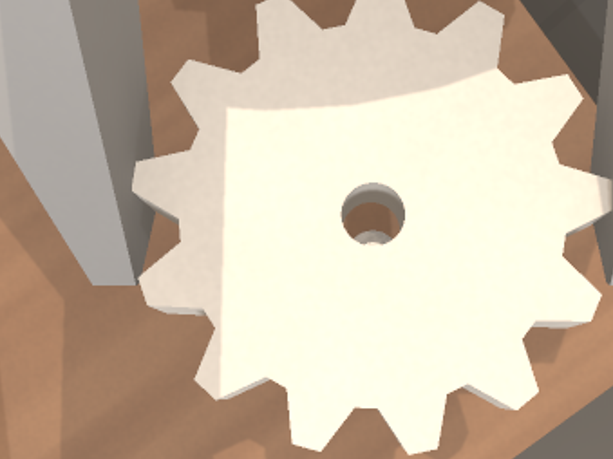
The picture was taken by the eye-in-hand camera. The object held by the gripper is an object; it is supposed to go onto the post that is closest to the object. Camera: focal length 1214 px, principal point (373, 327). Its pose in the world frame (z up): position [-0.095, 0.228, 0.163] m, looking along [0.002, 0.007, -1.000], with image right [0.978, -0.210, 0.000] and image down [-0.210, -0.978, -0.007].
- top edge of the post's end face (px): (372, 242)
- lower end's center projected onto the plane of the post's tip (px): (371, 232)
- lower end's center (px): (371, 231)
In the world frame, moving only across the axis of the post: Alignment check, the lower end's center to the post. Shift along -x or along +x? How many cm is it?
0.0 cm
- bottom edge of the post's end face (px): (372, 270)
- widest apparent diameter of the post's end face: 28 px
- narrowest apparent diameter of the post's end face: 28 px
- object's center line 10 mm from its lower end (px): (372, 217)
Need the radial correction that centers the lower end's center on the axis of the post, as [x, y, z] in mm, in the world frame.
[-0.3, -2.4, 0.0]
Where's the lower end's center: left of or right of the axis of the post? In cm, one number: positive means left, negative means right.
0.0
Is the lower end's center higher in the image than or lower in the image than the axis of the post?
higher
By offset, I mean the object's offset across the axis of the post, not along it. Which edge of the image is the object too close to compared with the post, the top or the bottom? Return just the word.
top
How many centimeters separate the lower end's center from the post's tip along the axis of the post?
Hard to tell from nearly end-on: about 0 to 0.4 cm. A look from the side would settle it.
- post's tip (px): (372, 256)
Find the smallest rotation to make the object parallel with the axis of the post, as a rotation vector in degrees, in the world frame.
[2, -2, 0]
